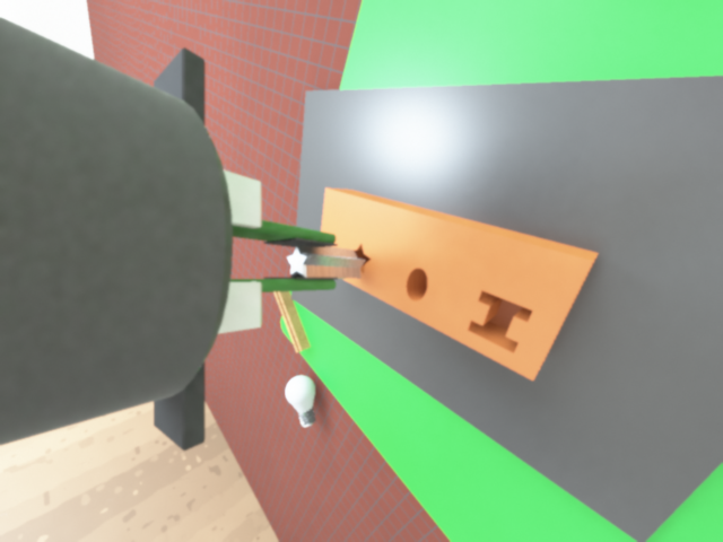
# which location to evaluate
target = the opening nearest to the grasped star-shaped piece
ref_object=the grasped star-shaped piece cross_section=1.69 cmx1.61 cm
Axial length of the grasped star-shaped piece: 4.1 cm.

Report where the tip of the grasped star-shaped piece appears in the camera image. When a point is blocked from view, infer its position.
[354, 265]

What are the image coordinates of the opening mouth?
[358, 258]

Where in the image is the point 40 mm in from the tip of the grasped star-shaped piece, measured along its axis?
[299, 262]

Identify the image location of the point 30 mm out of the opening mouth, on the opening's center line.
[317, 266]

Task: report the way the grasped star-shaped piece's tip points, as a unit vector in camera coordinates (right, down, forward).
[0.60, 0.00, 0.80]

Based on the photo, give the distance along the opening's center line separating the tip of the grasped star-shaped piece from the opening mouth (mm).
4 mm

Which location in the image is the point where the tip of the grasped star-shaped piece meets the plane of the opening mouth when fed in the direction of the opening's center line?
[359, 264]

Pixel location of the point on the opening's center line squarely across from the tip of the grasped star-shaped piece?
[354, 259]

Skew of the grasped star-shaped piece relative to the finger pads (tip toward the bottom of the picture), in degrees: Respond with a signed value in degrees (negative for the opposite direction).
0

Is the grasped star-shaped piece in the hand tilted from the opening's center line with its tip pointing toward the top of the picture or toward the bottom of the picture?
Down

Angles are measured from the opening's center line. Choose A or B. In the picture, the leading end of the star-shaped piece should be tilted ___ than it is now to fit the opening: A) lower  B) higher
B

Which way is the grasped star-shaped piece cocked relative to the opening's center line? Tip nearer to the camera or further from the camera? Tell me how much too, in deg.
Further, 8°

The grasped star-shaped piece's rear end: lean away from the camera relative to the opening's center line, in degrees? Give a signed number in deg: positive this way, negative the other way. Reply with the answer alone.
-8

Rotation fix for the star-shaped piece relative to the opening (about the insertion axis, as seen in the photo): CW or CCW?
CW

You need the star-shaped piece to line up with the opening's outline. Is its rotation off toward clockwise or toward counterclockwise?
It's off toward counterclockwise.

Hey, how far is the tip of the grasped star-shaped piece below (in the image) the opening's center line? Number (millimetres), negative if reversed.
3

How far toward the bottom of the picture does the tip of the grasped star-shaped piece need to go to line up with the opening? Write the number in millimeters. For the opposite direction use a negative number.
-3
